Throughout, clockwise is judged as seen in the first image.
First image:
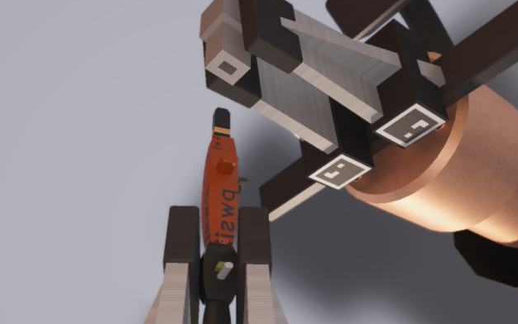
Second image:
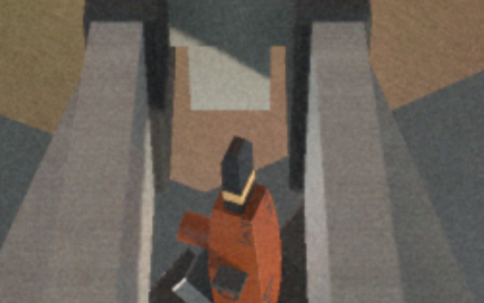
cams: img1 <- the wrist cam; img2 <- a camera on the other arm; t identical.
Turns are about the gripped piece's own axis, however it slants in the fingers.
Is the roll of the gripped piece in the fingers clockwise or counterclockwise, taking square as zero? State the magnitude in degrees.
Clockwise, 16 deg
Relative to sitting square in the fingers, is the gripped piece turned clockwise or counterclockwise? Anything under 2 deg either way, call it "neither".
Clockwise
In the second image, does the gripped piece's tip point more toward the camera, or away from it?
Toward
